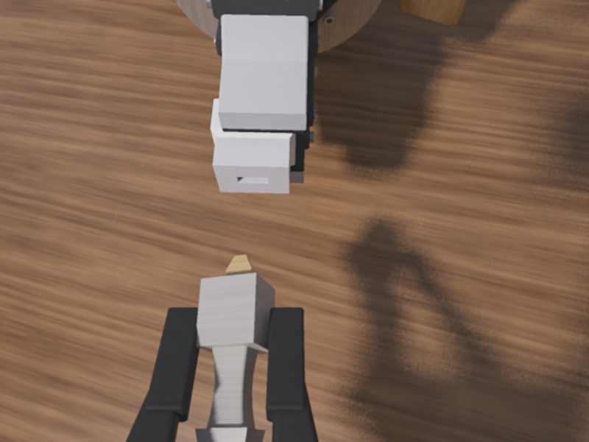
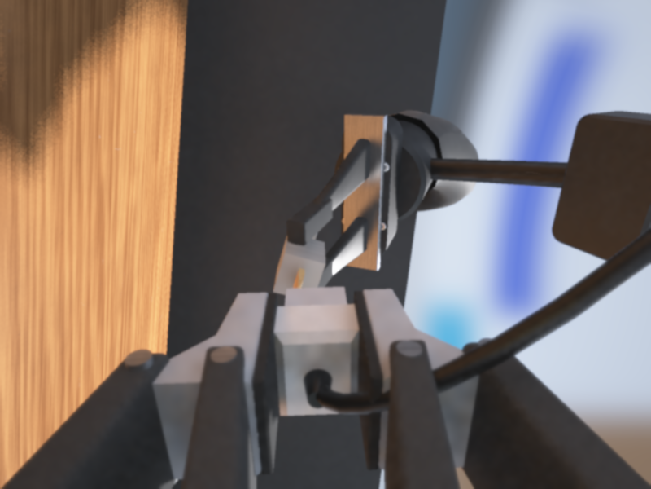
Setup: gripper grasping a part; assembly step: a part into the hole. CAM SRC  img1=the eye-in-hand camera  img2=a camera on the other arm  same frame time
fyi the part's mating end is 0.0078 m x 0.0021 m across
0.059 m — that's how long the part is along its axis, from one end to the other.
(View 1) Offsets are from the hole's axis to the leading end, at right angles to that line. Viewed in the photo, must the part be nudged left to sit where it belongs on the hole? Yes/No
No
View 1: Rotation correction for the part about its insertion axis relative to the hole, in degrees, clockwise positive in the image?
+18
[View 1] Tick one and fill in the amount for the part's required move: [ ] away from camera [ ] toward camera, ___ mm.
Toward camera, 6 mm
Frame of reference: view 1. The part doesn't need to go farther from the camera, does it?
No, it doesn't.
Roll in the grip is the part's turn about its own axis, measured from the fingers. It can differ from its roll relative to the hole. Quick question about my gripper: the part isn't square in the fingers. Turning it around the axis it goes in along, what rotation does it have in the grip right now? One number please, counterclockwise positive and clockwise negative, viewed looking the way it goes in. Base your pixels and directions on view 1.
18°
